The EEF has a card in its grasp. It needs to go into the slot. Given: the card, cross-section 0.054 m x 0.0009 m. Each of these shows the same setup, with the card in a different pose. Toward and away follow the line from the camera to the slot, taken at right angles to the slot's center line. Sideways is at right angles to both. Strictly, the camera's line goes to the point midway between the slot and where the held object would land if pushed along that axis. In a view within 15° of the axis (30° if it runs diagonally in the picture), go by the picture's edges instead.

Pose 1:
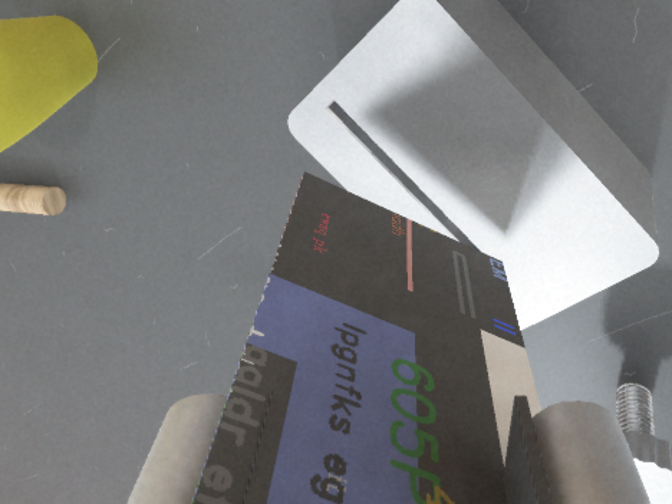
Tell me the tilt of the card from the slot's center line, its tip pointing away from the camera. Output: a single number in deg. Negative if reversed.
+10
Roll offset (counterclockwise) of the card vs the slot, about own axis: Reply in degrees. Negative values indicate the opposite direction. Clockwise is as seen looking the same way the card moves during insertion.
+17
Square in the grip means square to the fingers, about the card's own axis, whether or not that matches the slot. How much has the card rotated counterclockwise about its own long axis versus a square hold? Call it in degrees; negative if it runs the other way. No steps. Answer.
-26
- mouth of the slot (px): (407, 183)

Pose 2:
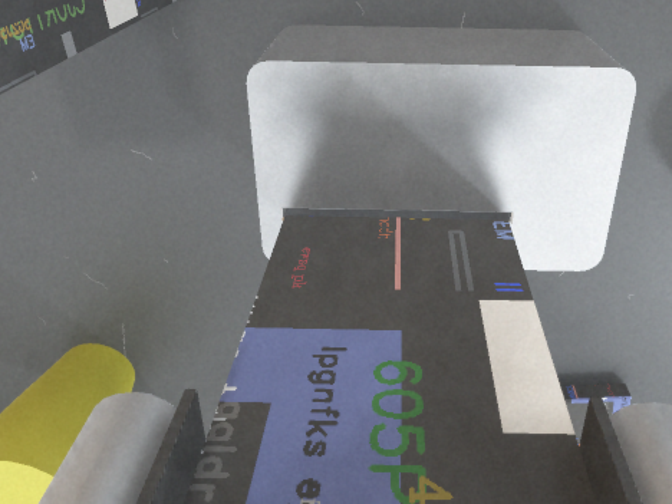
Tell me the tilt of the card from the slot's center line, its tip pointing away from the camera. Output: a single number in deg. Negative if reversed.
0
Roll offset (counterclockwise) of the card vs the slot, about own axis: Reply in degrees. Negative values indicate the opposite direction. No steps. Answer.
0
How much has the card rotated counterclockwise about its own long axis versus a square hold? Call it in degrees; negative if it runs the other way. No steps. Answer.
0
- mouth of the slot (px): (396, 215)

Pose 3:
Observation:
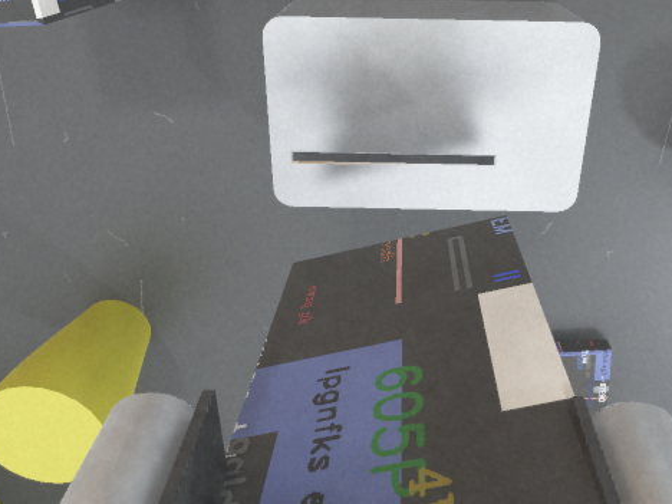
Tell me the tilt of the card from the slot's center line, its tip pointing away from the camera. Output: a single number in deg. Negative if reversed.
+3
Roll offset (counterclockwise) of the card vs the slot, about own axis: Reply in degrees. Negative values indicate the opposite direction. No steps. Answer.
+15
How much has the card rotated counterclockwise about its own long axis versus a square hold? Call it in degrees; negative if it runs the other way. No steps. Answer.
+15
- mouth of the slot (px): (393, 159)

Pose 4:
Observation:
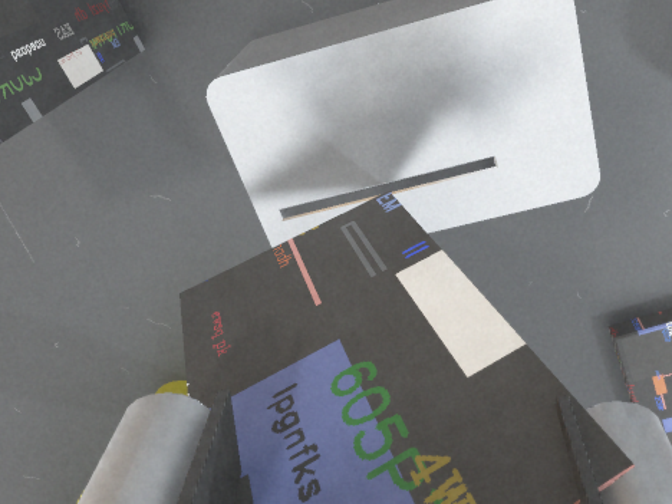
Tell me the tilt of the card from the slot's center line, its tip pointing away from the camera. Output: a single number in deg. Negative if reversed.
+8
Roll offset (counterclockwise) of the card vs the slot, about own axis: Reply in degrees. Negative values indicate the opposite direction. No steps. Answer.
+2
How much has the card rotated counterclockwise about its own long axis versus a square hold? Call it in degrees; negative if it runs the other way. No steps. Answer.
+20
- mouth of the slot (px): (385, 189)

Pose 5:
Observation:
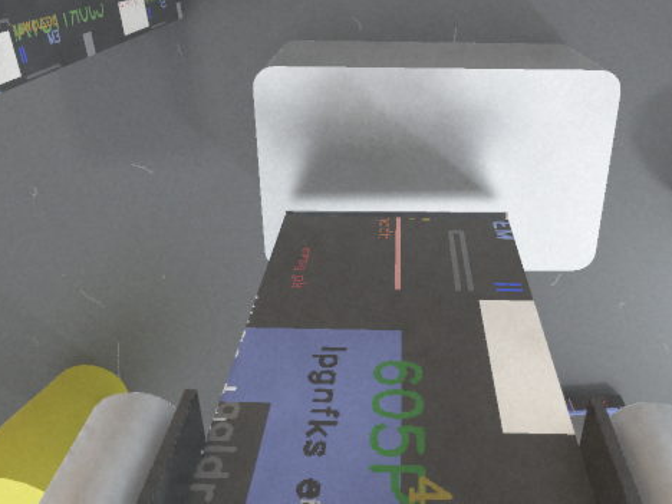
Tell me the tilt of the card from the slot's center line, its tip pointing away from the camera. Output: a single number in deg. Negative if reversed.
-4
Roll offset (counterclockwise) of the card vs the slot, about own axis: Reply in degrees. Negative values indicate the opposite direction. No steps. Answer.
0
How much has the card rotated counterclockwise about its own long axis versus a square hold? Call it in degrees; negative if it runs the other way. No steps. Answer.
0
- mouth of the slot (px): (396, 217)

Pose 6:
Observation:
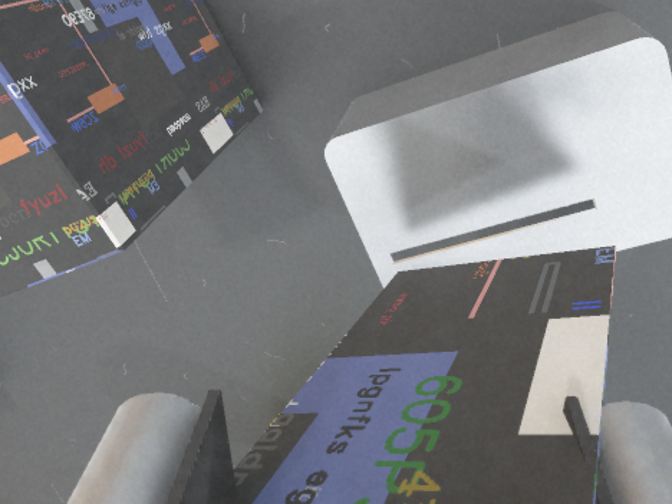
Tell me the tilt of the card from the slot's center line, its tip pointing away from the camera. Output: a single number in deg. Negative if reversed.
+8
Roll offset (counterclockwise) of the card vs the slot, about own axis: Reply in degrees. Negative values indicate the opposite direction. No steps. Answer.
-2
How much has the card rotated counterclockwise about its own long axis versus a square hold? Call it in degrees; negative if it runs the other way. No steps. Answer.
+18
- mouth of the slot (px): (488, 232)
